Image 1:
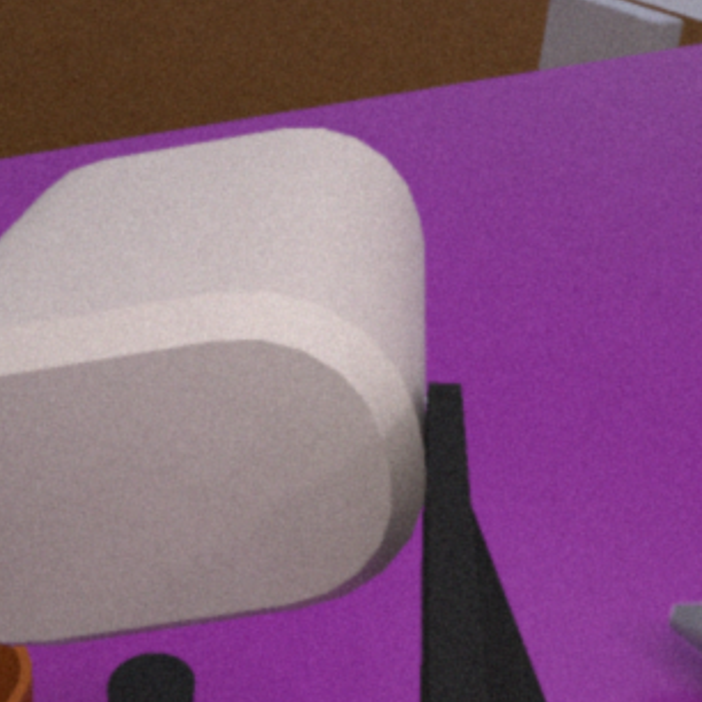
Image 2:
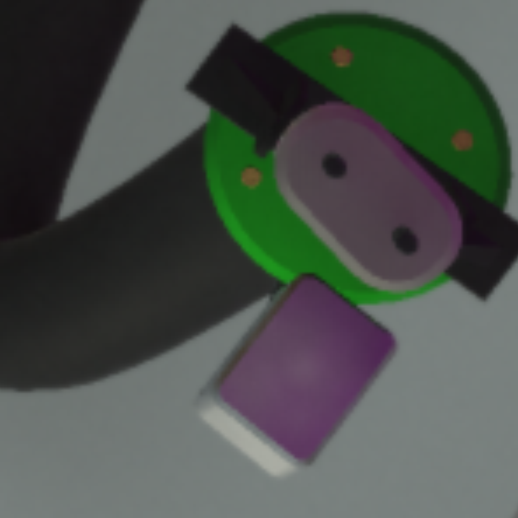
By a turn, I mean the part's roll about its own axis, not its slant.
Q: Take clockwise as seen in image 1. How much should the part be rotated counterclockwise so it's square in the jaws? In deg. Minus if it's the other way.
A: -12
